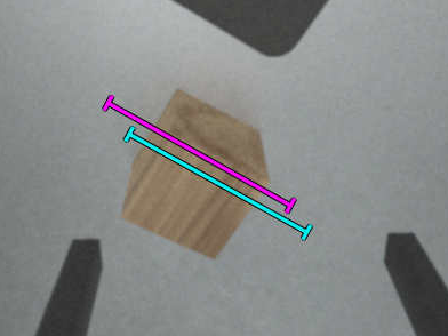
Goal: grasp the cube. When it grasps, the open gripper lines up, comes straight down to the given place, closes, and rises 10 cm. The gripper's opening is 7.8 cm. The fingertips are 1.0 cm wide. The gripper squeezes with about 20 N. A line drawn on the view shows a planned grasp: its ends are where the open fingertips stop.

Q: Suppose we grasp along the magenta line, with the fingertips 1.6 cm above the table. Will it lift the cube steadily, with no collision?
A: Yes
